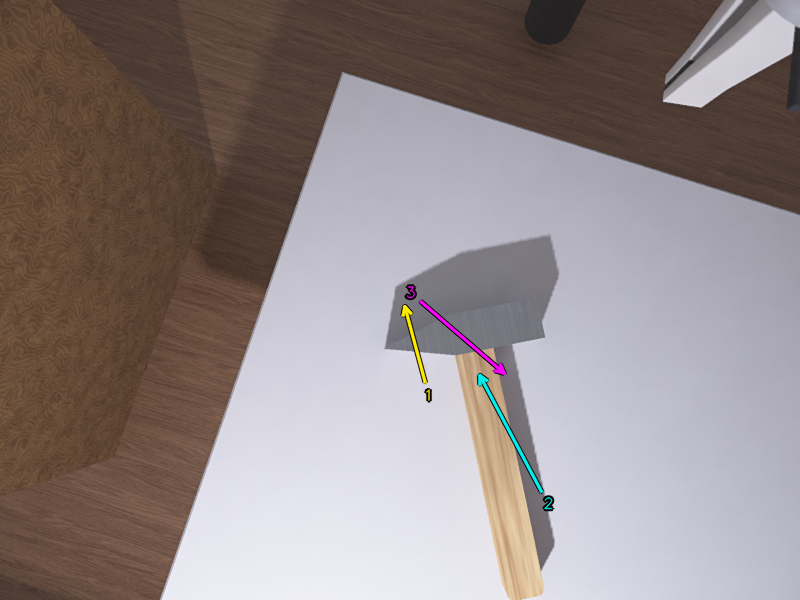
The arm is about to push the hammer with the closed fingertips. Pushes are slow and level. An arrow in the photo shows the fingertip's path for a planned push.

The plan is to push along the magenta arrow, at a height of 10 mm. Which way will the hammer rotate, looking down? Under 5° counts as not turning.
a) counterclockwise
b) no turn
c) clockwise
a
